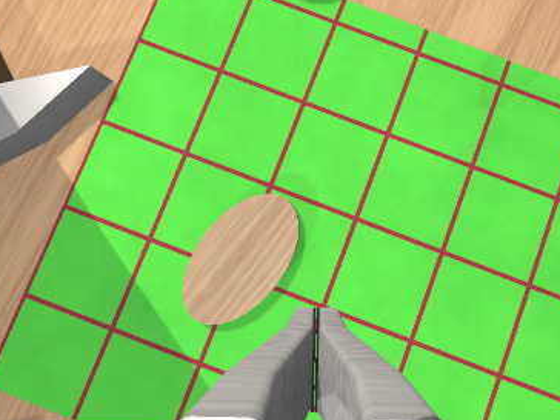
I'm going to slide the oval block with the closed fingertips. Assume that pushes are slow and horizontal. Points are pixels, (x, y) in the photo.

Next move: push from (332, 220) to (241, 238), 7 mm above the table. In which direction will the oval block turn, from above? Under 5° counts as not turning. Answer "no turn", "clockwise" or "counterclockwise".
counterclockwise
